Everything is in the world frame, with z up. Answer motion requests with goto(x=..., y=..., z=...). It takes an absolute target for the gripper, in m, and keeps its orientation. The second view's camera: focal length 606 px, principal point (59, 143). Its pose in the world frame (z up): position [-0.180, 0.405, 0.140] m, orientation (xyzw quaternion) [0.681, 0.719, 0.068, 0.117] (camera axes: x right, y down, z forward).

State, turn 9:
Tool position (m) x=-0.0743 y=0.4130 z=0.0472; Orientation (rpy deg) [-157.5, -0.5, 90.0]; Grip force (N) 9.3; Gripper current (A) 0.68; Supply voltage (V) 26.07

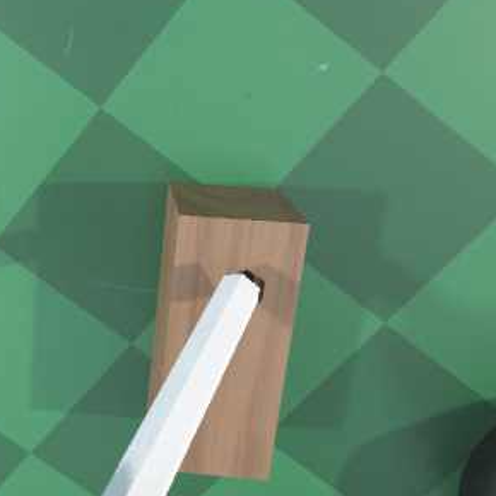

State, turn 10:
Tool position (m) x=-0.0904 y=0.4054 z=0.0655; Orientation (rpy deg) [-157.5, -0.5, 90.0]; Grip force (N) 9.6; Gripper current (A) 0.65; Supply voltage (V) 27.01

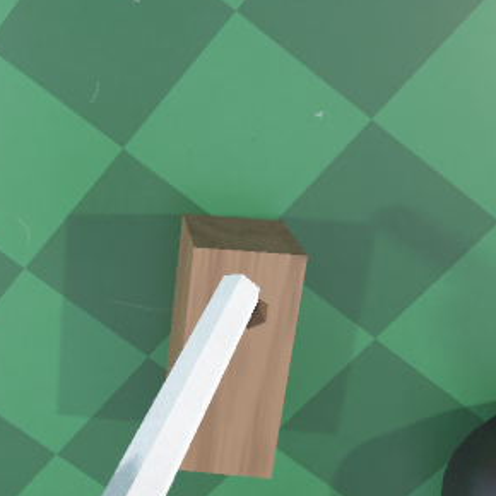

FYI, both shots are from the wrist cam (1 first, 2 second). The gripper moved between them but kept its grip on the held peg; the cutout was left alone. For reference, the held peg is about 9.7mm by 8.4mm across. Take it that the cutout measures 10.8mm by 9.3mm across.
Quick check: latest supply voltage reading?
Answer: 27.01 V

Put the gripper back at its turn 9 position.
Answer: goto(x=-0.0743, y=0.4130, z=0.0472)
